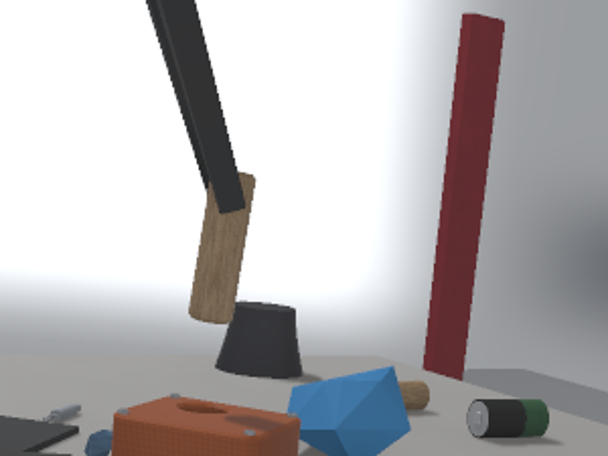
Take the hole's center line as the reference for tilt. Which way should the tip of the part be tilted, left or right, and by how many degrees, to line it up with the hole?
Right, 5 degrees

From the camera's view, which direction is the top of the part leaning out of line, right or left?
Right
